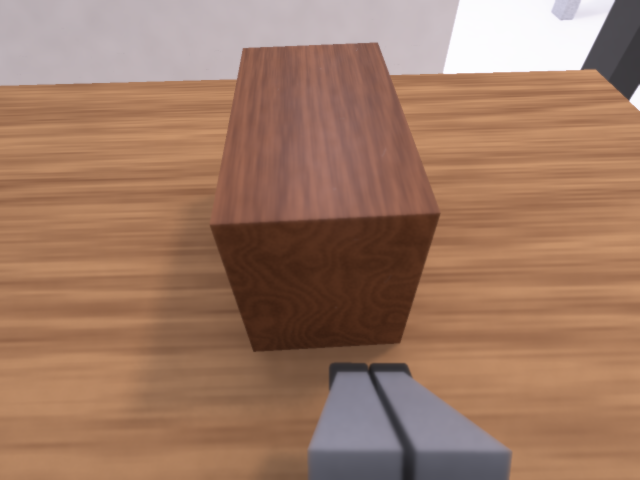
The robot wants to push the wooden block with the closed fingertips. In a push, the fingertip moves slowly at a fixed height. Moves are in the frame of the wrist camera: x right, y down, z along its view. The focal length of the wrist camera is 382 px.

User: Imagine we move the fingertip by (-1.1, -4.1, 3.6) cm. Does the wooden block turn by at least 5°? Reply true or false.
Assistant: false
